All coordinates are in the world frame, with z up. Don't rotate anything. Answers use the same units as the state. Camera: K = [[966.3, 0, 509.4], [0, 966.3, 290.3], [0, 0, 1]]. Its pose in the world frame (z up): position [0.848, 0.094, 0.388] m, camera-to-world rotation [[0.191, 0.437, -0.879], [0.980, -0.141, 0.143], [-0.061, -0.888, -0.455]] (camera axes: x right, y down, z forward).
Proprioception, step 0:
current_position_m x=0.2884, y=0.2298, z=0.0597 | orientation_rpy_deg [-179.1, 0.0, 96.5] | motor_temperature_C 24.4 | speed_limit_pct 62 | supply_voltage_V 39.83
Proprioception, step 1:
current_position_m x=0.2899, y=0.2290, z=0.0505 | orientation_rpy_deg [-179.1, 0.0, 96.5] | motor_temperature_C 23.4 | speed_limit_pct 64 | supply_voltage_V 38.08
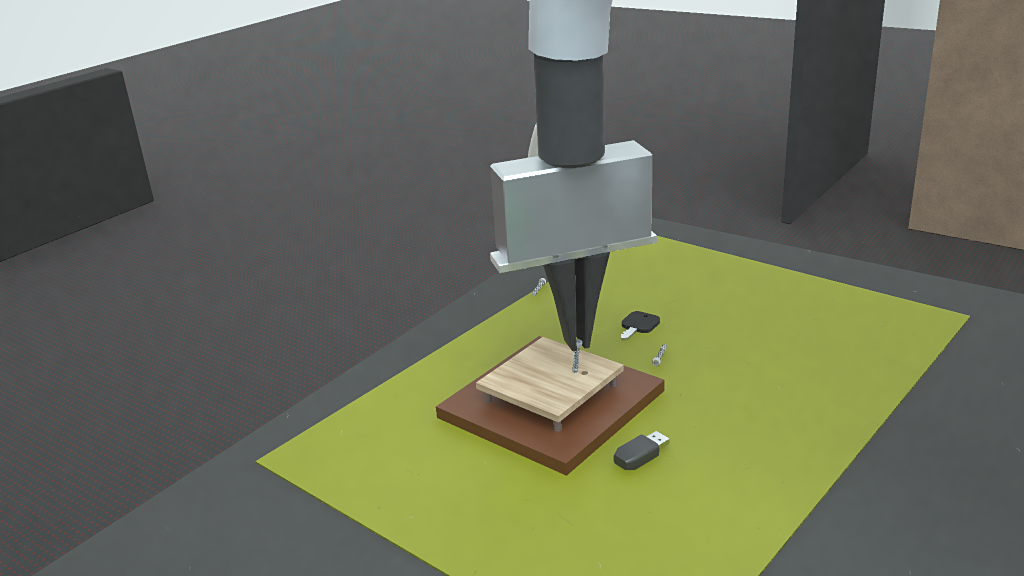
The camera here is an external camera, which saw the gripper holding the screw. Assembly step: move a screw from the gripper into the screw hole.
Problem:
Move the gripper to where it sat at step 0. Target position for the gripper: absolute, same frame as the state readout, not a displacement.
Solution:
x=0.2884, y=0.2298, z=0.0597
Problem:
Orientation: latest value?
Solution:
[-179.1, 0.0, 96.5]
